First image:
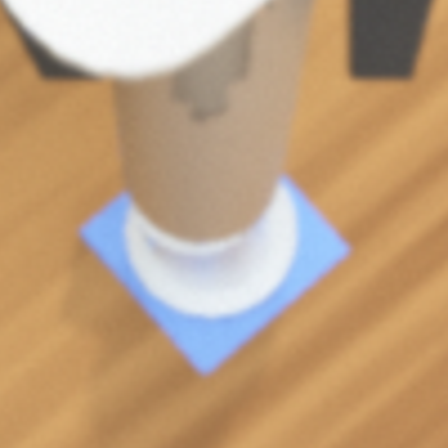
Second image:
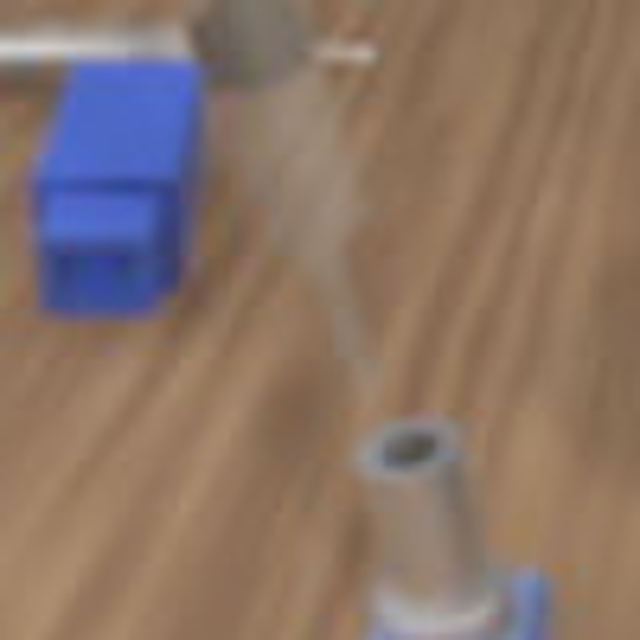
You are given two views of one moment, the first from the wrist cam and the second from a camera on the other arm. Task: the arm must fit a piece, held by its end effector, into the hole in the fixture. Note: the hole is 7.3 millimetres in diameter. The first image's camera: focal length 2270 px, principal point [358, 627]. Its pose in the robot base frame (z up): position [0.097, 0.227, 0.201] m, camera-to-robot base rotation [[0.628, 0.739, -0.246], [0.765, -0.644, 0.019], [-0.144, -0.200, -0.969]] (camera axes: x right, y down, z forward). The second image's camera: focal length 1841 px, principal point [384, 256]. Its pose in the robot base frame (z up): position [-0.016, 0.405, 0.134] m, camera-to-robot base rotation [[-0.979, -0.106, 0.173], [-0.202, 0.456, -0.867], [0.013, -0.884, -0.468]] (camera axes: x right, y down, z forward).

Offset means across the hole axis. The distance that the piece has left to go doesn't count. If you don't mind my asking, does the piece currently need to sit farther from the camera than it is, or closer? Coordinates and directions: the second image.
closer

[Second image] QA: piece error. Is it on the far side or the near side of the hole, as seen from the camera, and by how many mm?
Far side, 4 mm

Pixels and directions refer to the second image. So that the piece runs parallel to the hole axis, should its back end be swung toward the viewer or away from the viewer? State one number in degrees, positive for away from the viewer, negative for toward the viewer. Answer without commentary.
+2

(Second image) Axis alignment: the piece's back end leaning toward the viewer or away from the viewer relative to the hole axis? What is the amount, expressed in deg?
Toward, 2°

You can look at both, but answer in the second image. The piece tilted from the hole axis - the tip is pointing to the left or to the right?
Right

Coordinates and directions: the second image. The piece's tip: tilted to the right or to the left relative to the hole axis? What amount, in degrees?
Right, 4°

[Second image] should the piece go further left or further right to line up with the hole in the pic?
further right

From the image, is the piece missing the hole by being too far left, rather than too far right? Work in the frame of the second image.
Yes
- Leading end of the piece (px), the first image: [199, 224]
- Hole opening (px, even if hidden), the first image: [196, 184]
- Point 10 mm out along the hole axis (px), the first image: [188, 155]
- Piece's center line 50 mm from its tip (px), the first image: [206, 47]
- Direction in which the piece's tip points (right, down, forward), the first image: [-0.08, 0.03, 1.00]
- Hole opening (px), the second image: [407, 449]
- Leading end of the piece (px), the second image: [364, 390]
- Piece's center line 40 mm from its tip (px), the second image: [253, 52]
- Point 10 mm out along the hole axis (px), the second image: [388, 368]
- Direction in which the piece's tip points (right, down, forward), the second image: [0.26, 0.85, 0.46]
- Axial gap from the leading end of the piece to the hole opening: 6 mm
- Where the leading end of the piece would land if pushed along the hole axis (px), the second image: [376, 438]
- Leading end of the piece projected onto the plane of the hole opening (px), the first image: [204, 239]

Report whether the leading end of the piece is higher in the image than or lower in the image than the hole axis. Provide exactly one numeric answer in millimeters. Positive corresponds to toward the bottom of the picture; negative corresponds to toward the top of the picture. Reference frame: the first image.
+5

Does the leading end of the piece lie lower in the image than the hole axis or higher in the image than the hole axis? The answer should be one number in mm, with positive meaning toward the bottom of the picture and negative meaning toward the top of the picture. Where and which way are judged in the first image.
+5
